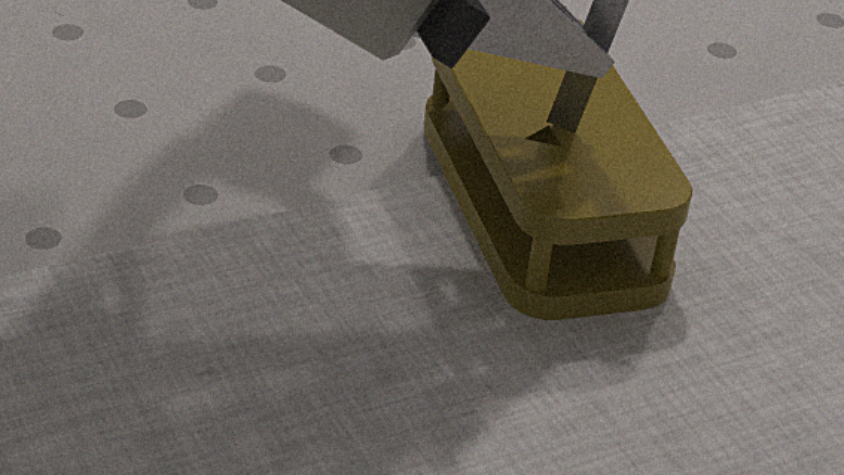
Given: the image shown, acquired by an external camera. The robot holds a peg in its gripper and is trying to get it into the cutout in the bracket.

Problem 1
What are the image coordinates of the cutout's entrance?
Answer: (544, 136)

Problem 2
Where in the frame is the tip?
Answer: (562, 122)

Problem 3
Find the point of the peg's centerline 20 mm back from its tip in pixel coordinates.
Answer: (585, 64)

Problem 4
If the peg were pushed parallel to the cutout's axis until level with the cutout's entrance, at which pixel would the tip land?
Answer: (562, 125)

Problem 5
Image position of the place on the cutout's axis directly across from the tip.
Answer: (545, 133)

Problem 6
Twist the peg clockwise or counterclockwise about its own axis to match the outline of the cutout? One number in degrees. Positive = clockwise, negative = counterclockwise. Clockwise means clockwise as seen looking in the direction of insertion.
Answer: -1

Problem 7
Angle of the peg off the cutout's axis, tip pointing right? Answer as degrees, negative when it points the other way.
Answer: -9

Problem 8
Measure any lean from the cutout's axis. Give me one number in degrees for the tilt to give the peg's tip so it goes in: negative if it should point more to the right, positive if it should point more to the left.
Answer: -9°

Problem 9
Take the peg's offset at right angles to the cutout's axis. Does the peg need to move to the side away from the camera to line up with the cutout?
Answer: No

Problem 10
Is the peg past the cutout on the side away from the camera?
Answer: Yes

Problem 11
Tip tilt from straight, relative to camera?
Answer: 8° away from the camera.

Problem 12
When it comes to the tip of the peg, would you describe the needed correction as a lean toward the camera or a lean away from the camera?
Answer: Toward

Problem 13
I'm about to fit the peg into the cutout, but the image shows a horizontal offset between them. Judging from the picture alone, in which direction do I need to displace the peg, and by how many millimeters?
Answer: Left, 3.8 mm.

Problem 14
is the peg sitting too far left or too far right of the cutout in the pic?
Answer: too far right
